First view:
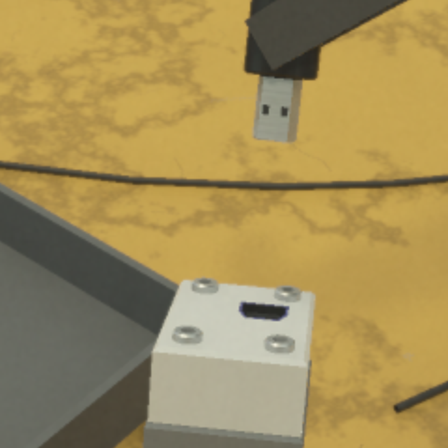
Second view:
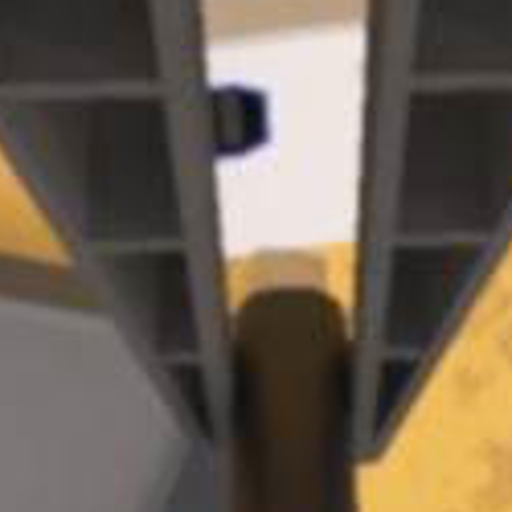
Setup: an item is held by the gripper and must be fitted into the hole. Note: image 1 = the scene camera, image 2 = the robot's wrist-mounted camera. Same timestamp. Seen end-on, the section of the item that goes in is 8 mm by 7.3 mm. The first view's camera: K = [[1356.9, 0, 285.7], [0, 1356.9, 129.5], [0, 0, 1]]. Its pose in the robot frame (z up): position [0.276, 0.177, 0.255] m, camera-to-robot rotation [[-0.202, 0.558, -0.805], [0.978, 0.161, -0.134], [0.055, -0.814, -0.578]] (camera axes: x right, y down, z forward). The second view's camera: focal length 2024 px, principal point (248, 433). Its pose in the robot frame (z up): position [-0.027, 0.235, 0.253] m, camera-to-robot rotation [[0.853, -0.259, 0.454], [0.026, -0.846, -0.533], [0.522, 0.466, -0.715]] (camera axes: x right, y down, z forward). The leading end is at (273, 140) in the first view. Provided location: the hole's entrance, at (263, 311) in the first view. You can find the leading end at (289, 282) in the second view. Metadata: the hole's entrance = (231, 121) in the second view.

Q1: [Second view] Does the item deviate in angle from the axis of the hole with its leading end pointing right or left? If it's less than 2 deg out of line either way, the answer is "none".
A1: right

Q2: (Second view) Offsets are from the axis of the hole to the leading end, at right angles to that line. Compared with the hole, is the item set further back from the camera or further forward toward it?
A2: Further back

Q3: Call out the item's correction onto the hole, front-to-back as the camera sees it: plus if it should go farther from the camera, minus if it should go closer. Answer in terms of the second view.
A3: -1 mm

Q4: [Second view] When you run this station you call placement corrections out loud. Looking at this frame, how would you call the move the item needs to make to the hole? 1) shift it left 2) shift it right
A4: 1

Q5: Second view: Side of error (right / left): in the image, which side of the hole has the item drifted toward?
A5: Right

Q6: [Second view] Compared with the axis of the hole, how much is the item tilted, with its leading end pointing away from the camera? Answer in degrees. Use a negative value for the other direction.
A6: 3

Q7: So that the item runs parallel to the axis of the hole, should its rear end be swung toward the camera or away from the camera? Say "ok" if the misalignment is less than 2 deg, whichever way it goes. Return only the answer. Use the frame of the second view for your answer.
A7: away
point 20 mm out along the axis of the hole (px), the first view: (271, 212)
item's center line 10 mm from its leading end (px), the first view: (279, 87)
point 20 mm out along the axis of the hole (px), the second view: (258, 206)
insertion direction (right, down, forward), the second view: [-0.15, -0.57, 0.81]
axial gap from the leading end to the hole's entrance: 34 mm
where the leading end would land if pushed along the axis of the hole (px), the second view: (240, 126)
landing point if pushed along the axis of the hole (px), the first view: (259, 312)
